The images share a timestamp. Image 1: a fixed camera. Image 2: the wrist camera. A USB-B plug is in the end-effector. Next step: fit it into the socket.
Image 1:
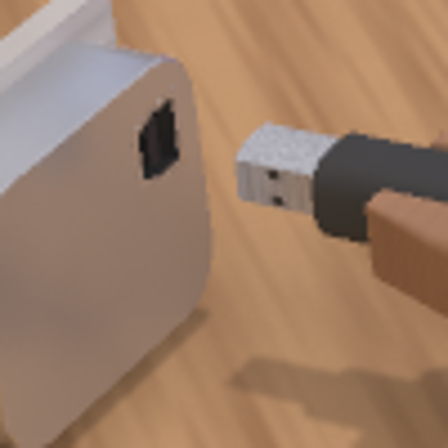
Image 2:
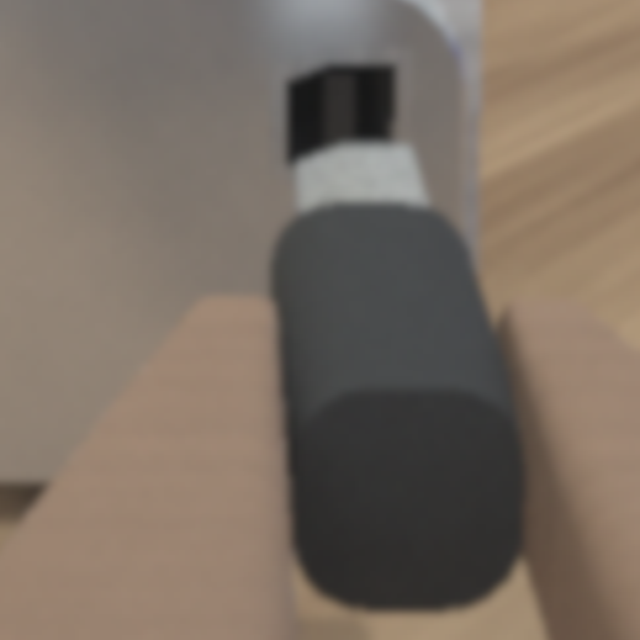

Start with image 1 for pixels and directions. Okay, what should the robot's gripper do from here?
It's lined up and straight, so push it straight in.
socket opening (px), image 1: (157, 143)
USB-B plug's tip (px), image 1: (251, 165)
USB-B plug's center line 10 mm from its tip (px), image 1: (321, 180)
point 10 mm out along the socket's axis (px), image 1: (226, 157)
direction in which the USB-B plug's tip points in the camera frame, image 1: [-0.84, -0.23, 0.48]
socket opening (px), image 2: (340, 122)
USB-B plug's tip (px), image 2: (352, 205)
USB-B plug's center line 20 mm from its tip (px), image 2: (383, 366)
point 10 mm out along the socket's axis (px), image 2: (351, 179)
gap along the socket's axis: 13.6 mm
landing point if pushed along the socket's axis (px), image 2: (337, 125)
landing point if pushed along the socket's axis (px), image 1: (157, 145)
